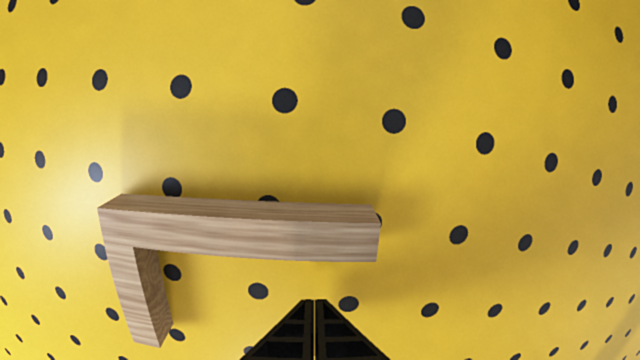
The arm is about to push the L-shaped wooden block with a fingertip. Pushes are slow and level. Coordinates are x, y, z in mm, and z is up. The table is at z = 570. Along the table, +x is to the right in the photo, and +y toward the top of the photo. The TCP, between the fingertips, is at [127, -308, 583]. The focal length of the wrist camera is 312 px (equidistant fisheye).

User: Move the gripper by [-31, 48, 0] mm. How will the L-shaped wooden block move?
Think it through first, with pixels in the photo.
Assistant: The push goes from [314, 315] to [223, 202].
In the photo, it goes mostly up.
The center of mass is at [194, 251]. Projected to the push's height, it's at [191, 256].
The push's line passes right of the center of mass.
Pushing up, right of the center of mass, turns it counterclockwise.
Answer: It slides, and turns counterclockwise by about 30° (seen from above).

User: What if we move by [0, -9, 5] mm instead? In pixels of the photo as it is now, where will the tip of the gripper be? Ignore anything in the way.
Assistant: [314, 340]

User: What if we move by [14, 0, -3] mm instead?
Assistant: [348, 309]

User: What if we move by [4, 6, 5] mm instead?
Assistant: [325, 311]
